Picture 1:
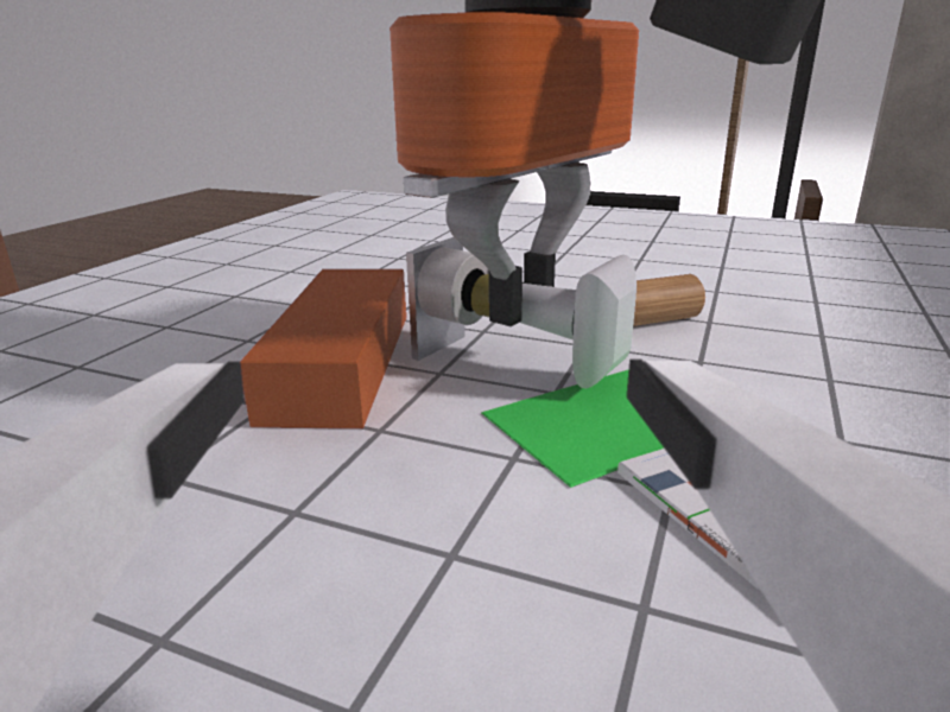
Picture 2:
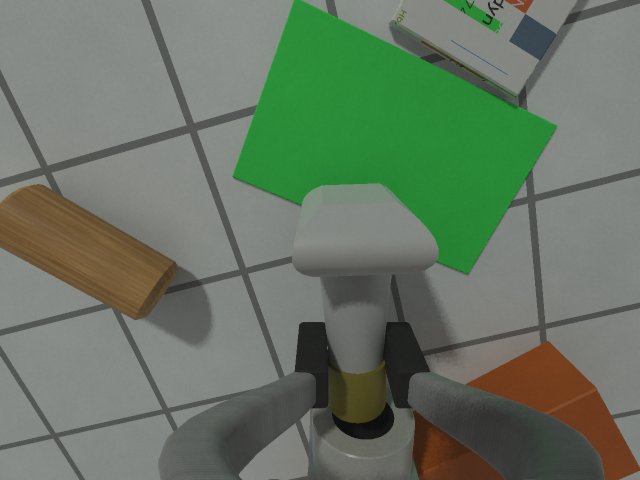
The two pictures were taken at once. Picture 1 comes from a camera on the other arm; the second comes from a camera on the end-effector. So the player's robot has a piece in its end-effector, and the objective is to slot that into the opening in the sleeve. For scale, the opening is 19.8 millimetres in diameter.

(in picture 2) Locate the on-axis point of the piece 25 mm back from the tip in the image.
[355, 334]

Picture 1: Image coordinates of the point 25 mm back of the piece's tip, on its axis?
[530, 305]

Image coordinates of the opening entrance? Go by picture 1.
[474, 290]

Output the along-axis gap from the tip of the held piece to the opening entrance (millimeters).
3.2

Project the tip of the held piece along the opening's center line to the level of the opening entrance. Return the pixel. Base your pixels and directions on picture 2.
[355, 409]

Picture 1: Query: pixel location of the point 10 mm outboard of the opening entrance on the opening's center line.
[492, 294]

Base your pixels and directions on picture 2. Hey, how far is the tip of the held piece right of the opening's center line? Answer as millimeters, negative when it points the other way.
-2.4

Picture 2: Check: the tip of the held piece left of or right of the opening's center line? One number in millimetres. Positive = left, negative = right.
2.4

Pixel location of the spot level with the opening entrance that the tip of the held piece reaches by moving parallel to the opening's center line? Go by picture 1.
[477, 293]

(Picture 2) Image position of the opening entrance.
[362, 414]

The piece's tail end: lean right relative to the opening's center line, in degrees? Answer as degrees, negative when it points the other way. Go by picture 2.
-2

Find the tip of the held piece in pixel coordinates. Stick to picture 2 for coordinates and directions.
[355, 401]

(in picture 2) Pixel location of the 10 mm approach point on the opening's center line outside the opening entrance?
[363, 388]

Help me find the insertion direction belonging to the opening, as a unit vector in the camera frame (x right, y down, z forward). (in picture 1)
[-0.80, -0.24, 0.55]

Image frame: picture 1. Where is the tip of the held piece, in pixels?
[482, 294]

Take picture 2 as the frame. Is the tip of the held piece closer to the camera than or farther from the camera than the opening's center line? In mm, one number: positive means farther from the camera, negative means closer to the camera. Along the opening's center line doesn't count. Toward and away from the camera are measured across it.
1.7

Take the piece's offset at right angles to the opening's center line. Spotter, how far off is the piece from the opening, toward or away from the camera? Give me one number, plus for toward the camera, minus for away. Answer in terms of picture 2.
-1.7 mm
